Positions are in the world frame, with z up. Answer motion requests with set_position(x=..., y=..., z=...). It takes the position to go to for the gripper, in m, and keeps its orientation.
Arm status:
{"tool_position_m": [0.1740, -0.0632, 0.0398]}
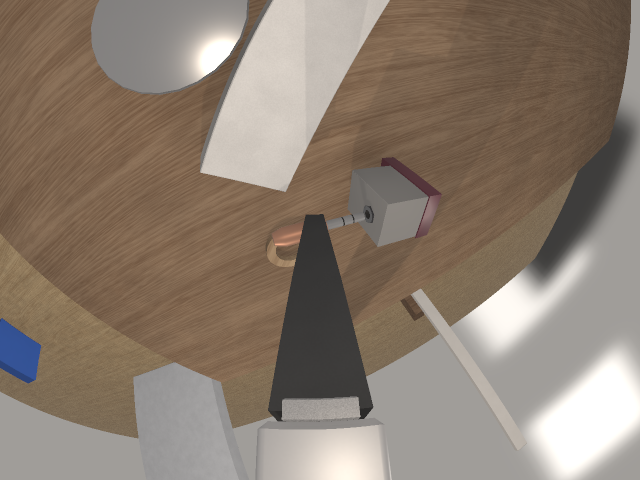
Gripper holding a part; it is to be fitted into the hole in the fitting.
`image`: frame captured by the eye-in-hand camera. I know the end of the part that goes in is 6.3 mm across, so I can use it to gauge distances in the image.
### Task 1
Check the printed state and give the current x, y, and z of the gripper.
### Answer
[0.1740, -0.0632, 0.0398]
